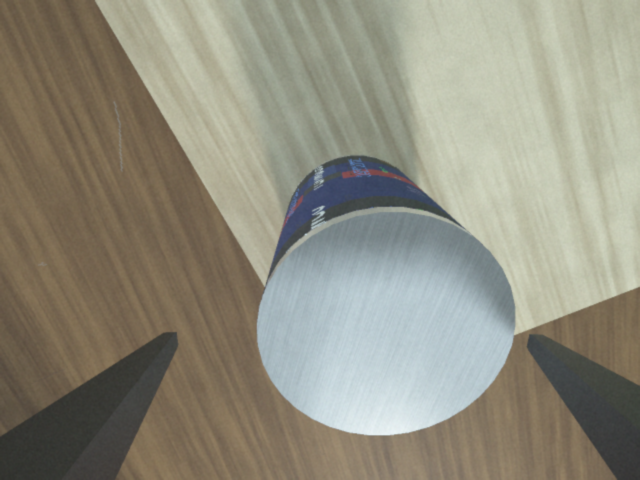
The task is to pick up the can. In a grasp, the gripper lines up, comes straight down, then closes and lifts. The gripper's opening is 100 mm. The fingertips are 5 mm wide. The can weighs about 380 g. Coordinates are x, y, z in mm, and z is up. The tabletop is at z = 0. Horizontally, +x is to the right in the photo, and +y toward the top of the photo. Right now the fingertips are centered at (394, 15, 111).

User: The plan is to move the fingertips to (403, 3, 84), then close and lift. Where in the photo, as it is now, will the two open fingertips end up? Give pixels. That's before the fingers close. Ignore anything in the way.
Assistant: (233, 322) and (510, 324)

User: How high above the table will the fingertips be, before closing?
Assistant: 84 mm

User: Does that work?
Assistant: Yes

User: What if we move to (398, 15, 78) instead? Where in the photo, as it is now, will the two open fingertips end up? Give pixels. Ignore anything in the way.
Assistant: (219, 285) and (494, 287)

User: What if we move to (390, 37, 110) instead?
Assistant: (154, 263) and (527, 266)

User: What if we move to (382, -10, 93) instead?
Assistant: (168, 367) and (454, 368)
